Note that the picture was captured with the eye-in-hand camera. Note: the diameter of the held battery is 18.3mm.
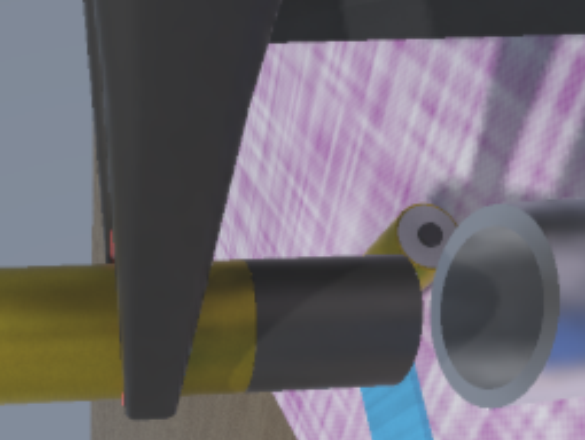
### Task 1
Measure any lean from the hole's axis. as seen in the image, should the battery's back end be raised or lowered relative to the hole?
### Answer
it should be lowered.

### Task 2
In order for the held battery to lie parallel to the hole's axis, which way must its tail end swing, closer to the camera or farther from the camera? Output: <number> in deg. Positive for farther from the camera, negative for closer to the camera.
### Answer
-7

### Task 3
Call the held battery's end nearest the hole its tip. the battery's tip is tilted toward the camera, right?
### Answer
yes

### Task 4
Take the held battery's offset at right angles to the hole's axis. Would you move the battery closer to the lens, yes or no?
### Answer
Yes

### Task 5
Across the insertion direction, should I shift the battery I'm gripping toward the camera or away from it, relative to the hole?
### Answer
I should shift it toward the camera.
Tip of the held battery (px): (395, 321)
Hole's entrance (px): (487, 310)
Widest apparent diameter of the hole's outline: 164 px
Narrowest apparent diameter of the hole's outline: 103 px
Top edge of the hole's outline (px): (487, 227)
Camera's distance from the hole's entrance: 11.7 cm
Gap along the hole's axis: 7.8 mm
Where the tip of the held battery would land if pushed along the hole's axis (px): (444, 315)
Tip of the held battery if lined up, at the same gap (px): (434, 315)
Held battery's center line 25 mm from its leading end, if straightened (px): (231, 339)
